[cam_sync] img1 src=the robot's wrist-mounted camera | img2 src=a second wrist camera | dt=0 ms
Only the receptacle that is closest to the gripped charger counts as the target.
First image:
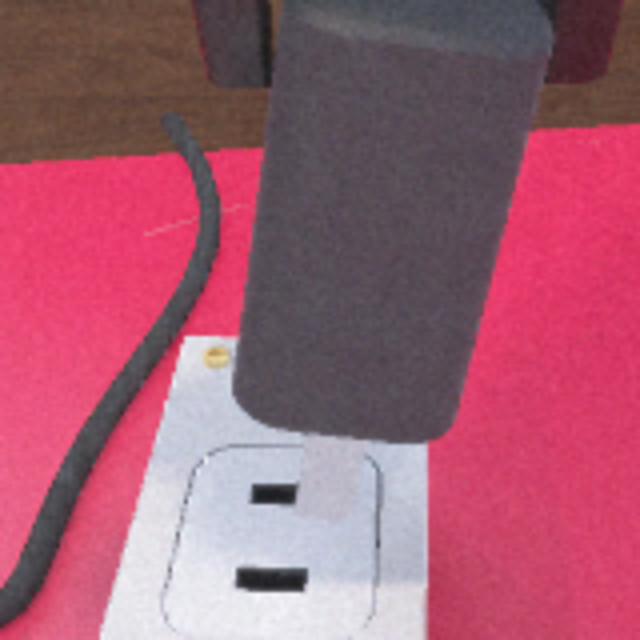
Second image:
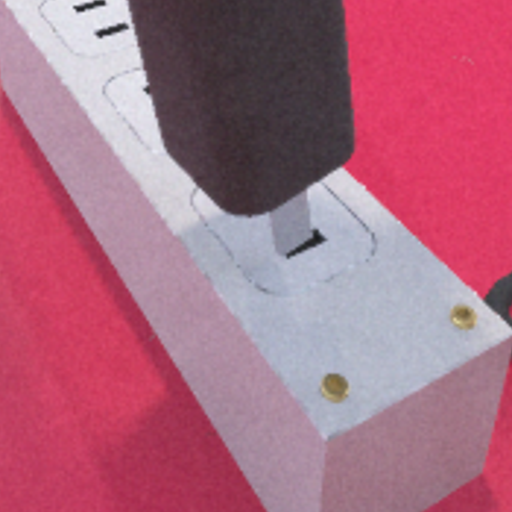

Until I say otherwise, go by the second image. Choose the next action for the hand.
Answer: Tilt the gripped charger's top 8.2° right and 5.4° farther from the camera, pivoting on its leading end. Turn it 3.0° clockwise, as seen from its top. Move the gripped charger 1.7 mm right and 6.5 mm farther from the camera. Then slide it straight in.
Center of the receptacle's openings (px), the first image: (277, 535)
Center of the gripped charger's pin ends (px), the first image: (322, 474)
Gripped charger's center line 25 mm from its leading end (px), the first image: (354, 308)
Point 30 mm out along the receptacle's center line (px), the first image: (263, 332)
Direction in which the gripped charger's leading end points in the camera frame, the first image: [-0.15, 0.86, 0.49]
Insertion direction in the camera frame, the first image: [0.02, 0.88, 0.47]
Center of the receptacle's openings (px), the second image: (280, 219)
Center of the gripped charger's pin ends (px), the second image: (270, 221)
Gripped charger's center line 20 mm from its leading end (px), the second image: (255, 132)
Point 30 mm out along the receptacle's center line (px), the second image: (287, 76)
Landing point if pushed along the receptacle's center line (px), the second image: (269, 246)
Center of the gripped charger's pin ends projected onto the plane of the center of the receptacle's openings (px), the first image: (324, 509)
